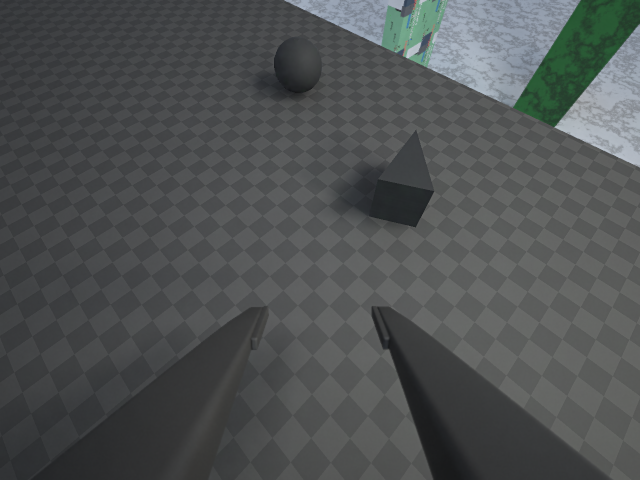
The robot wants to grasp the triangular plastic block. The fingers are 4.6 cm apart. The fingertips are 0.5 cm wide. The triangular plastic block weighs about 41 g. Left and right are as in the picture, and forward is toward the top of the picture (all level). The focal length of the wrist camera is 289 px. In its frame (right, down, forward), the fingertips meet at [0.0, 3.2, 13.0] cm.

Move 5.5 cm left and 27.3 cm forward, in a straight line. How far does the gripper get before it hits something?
All the way
